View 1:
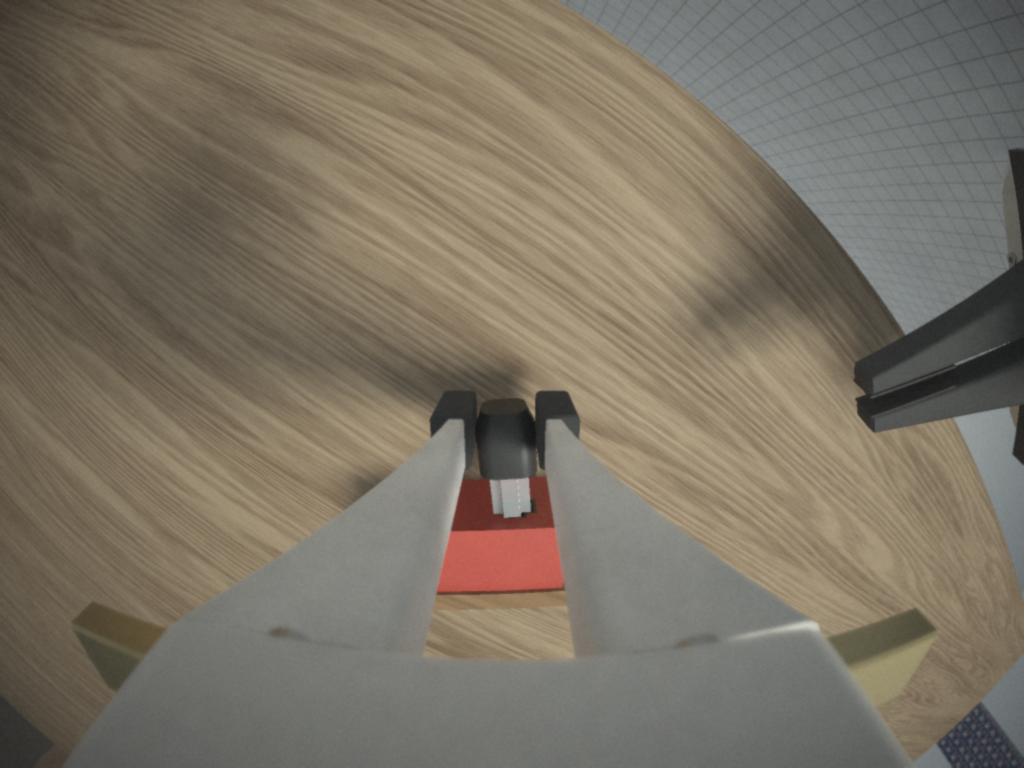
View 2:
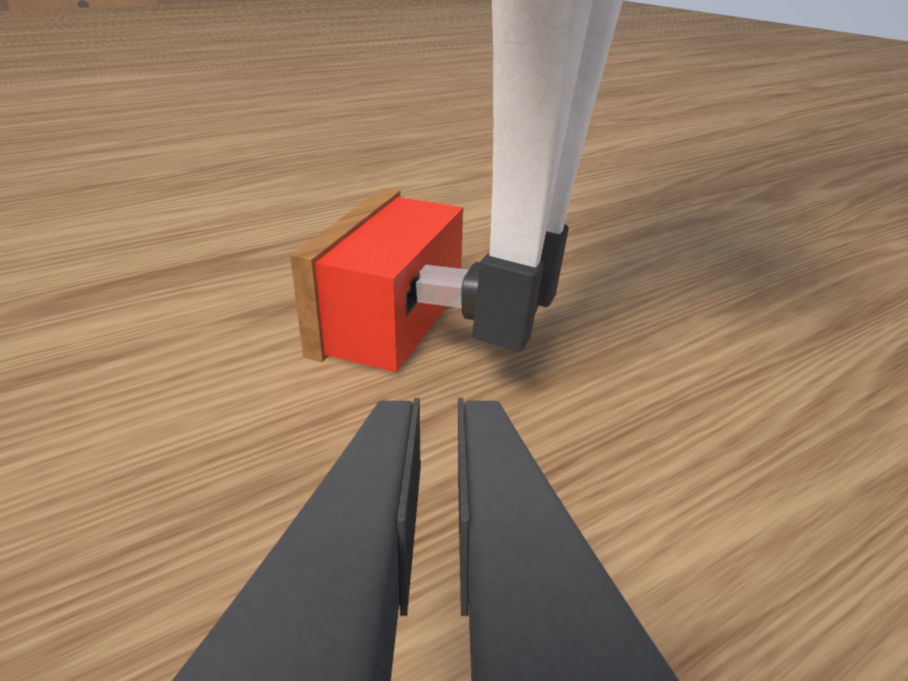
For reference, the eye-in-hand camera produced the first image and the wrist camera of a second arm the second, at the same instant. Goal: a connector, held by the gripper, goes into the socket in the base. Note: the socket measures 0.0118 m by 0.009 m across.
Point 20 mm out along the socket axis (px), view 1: (513, 452)
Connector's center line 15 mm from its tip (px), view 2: (469, 289)
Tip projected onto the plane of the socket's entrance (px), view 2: (415, 282)
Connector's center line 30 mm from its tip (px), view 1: (504, 423)
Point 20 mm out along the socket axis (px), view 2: (474, 307)

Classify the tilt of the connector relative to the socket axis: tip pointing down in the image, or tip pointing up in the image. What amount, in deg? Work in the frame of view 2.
Down, 4°

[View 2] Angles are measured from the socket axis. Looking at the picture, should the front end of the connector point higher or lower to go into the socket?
higher

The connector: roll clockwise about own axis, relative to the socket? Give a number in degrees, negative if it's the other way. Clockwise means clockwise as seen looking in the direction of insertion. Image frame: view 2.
1

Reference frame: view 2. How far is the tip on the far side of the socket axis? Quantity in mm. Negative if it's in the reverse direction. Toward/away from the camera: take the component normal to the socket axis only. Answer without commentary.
-1.2

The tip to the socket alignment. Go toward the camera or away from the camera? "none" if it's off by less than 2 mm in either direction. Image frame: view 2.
none
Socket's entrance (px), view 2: (414, 295)
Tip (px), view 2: (423, 284)
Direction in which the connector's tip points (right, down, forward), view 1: [0.07, 0.93, 0.36]
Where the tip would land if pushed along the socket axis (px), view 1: (512, 513)
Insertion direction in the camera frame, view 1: [0.03, 0.95, 0.30]
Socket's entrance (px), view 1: (515, 507)
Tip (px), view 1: (512, 507)

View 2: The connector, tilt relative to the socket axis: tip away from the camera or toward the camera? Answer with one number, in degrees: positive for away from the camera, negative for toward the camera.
0
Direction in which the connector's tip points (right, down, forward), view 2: [-0.95, -0.14, 0.29]

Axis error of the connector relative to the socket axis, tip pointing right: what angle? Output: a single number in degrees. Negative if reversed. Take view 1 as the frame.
2

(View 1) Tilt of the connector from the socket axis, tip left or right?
Right
